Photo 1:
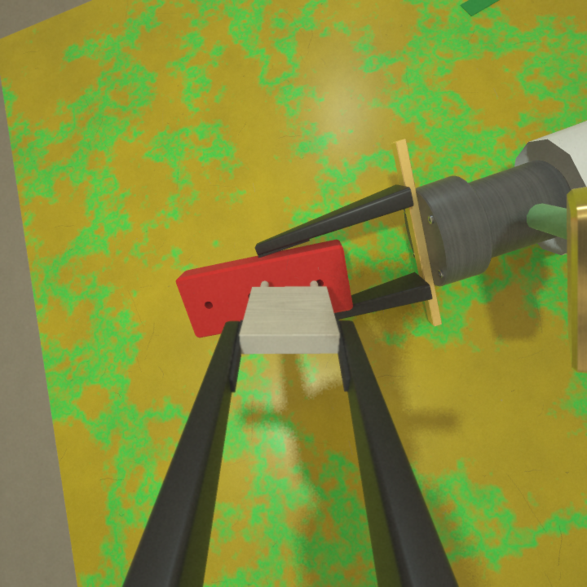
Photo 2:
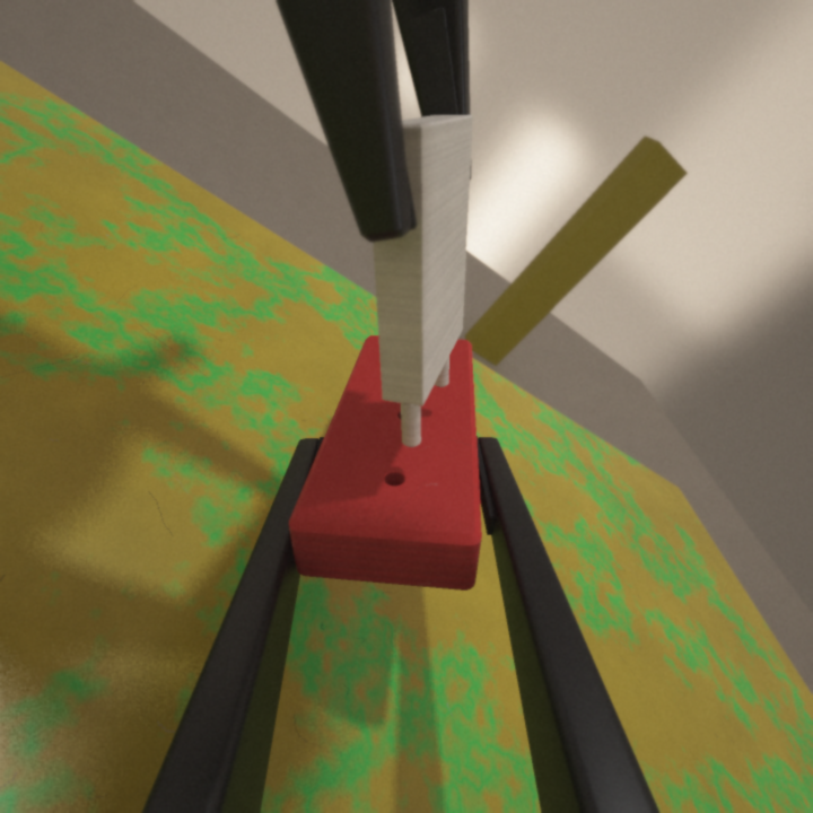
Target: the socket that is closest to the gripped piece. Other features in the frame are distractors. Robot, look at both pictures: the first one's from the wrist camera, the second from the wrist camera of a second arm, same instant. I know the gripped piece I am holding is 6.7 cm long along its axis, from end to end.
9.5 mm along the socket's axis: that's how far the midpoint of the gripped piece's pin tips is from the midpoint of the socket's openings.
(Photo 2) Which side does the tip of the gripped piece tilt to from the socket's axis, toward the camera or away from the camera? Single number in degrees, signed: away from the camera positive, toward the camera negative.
1.4

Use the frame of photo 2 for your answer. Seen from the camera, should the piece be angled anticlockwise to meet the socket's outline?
Yes

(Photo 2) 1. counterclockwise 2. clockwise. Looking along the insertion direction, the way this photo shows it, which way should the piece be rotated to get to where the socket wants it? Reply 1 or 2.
1

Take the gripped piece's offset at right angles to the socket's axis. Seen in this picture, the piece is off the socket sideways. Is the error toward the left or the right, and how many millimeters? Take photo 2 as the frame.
Toward the right, 7.1 mm

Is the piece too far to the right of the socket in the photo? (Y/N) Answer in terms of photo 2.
Y

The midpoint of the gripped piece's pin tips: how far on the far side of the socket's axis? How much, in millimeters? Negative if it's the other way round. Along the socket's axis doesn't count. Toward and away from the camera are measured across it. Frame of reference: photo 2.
2.4

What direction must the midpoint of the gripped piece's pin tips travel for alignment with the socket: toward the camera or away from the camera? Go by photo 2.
toward

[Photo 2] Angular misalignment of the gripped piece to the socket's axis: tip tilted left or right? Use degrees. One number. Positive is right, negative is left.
1.8
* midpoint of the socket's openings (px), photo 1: [296, 288]
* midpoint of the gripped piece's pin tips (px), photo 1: [289, 284]
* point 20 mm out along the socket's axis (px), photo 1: [296, 300]
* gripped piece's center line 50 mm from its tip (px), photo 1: [289, 324]
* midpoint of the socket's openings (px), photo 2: [400, 443]
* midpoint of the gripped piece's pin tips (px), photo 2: [427, 410]
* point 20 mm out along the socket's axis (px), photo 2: [400, 380]
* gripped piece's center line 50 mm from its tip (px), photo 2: [428, 214]
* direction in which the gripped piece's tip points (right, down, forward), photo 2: [0.02, 0.83, 0.55]
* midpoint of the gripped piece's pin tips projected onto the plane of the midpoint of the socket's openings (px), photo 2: [426, 439]
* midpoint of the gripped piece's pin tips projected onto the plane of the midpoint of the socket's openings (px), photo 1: [289, 278]

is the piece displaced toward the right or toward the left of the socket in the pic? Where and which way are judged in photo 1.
toward the left

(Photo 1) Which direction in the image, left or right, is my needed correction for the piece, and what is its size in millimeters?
Right, 4.6 mm
